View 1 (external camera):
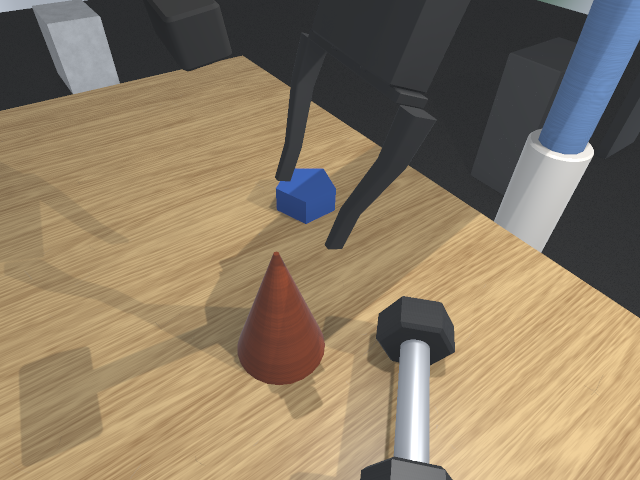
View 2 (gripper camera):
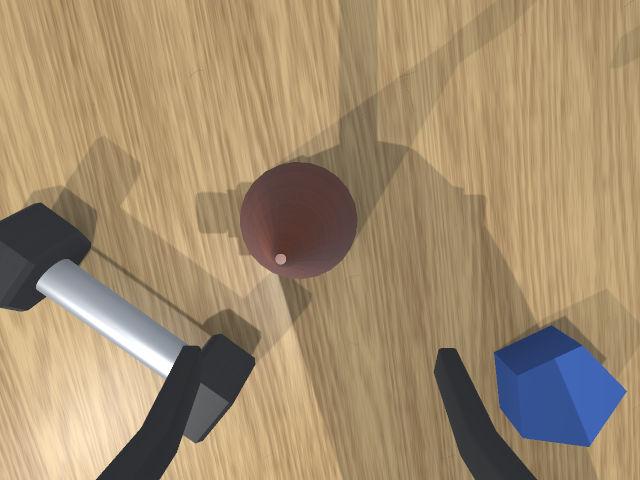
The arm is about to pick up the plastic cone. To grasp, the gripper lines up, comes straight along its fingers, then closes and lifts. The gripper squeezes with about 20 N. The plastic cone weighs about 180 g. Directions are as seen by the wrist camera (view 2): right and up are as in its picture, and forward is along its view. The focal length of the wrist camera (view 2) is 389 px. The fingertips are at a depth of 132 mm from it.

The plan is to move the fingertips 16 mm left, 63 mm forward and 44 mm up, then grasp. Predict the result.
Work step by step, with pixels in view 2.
Open fingertips: [209, 232] and [367, 233]
Their height above the table: 66 mm
Way in: clear.
The fingers overlap it by 40 mm from their tips.
Width at the pads: 36 mm
Once gripped, the pads press on it about 20° from head-on.
Weight: about 180 g
Center of mass: [295, 228]
The pads can hold that.
Answer: It's held firmly, and lifts cleanly.

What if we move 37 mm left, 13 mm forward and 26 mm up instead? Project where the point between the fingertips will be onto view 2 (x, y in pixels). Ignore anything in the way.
[221, 279]

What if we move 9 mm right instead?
[344, 360]

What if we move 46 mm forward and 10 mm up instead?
[319, 307]

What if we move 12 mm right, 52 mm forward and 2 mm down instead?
[345, 330]

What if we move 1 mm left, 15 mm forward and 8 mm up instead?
[316, 326]

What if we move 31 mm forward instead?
[319, 337]

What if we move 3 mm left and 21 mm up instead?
[311, 298]

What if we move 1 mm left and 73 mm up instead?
[317, 143]
